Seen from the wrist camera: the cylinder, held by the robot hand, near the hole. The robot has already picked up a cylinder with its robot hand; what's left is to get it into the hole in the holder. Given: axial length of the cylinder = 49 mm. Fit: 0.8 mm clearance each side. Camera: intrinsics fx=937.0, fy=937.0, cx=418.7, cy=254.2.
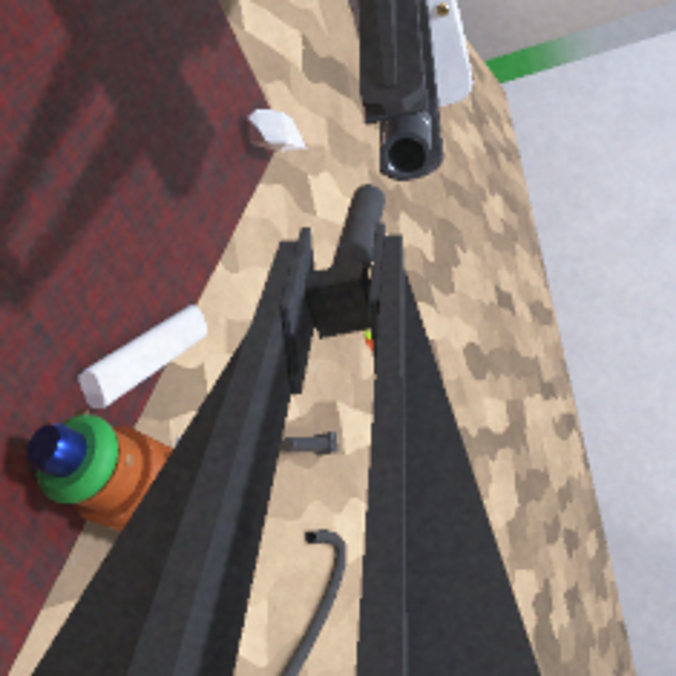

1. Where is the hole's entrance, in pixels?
(406, 156)
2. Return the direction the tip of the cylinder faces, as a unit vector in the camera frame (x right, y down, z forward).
[0.06, -0.45, 0.89]
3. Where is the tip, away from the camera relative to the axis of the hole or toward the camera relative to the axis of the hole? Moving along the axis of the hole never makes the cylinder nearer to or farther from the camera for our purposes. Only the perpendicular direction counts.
away
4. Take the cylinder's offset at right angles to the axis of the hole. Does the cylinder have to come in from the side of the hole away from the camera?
Yes
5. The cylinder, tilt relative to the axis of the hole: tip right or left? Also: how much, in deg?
right, 2°
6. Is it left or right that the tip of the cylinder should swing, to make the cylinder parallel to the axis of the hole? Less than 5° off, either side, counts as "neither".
neither
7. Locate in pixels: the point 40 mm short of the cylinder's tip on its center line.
(346, 284)
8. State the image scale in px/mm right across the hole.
4.1
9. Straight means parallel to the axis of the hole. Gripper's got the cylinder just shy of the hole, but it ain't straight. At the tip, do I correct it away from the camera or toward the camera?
Away
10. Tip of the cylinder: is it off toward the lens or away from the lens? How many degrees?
Toward the lens, 2°
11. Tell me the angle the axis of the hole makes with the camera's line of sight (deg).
19°
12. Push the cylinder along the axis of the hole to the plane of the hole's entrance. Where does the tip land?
(374, 163)
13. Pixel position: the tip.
(368, 198)
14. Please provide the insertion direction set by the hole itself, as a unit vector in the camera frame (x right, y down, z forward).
[0.01, -0.42, 0.91]
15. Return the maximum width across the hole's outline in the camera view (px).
36 px
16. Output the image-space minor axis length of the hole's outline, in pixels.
34 px
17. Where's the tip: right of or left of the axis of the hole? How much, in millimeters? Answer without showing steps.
left, 7.5 mm
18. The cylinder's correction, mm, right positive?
7.5 mm
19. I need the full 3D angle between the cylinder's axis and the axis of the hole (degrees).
3°
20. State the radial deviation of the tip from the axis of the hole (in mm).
8.0 mm
